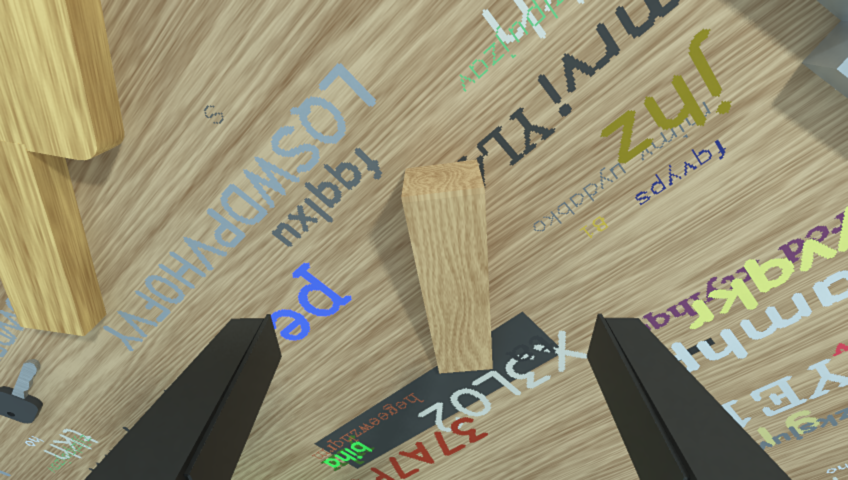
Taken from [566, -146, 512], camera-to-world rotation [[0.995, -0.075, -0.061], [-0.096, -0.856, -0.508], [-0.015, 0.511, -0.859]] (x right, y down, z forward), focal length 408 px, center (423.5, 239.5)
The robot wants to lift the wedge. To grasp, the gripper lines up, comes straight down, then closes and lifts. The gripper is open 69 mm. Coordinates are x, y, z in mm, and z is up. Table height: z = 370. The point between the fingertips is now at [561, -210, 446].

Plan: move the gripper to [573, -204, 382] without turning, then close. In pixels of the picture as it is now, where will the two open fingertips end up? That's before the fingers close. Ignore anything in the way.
[366, 188] and [567, 186]

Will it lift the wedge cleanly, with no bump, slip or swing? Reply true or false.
true
